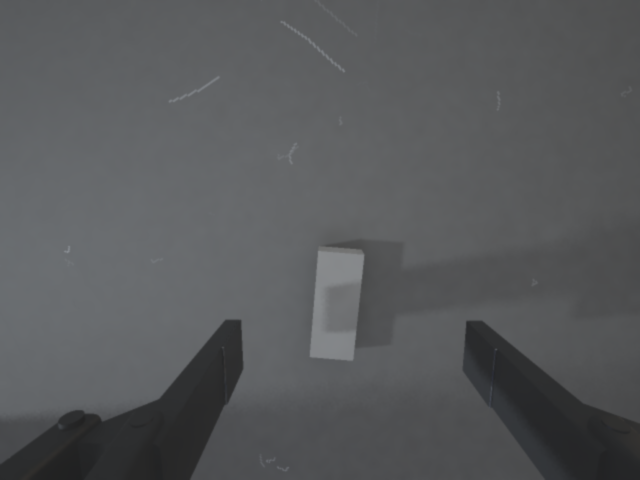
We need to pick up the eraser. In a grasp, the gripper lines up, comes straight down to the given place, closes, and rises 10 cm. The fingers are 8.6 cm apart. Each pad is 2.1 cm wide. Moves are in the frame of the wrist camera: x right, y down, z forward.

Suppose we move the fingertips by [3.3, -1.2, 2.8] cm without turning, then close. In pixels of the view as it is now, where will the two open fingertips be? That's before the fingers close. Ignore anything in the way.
[326, 301] and [509, 301]

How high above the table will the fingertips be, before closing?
0.3 cm

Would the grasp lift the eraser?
No
